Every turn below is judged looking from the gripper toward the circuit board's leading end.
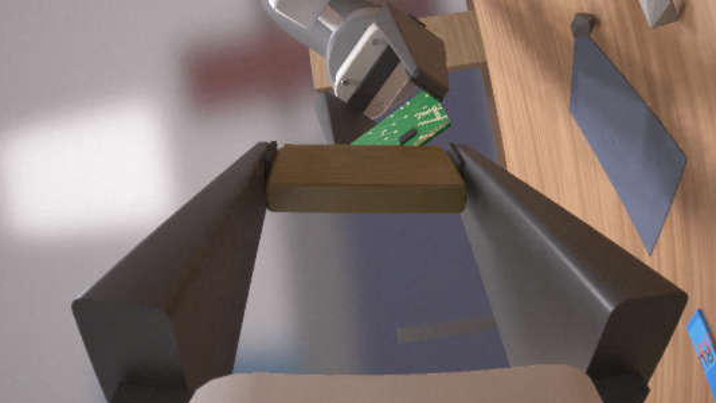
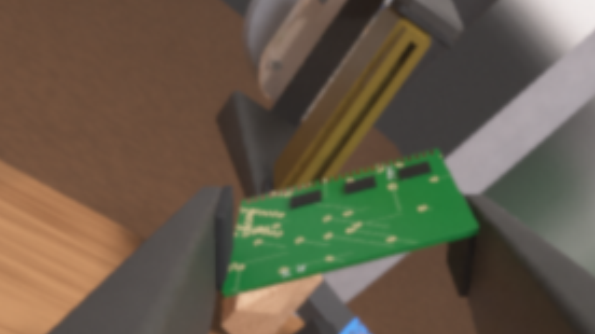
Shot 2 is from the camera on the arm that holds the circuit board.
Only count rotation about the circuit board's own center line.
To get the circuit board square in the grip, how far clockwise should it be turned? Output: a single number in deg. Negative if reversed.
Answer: 17
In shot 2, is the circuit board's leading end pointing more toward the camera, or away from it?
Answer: Away
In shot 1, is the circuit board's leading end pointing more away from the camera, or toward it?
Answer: Toward
